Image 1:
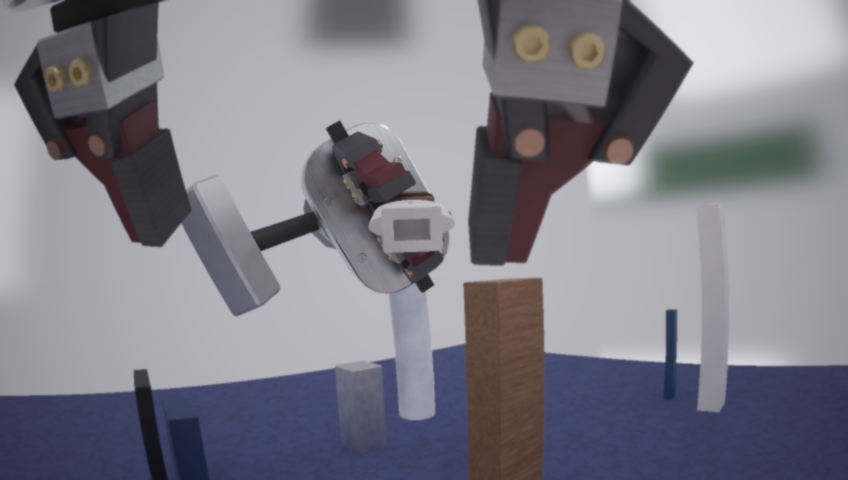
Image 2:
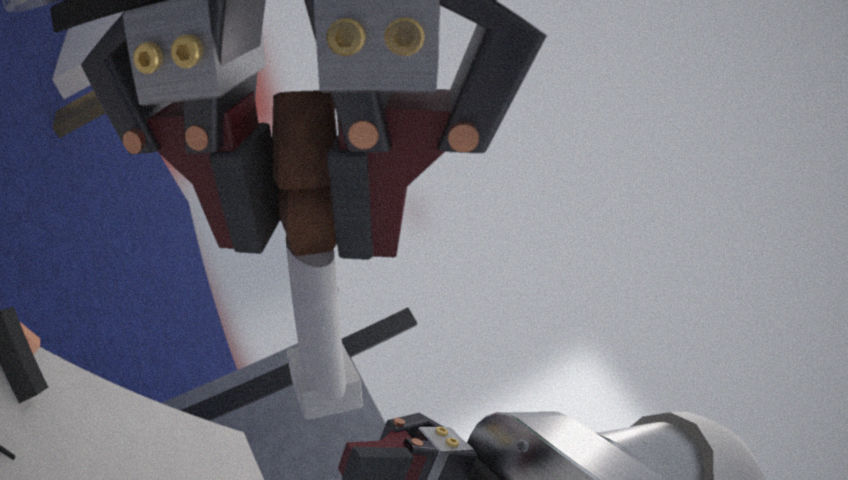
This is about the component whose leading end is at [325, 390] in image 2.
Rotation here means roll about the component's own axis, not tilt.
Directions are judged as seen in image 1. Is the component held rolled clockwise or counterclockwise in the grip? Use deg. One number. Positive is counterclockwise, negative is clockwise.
-27
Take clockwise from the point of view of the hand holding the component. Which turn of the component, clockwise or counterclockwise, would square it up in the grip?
clockwise
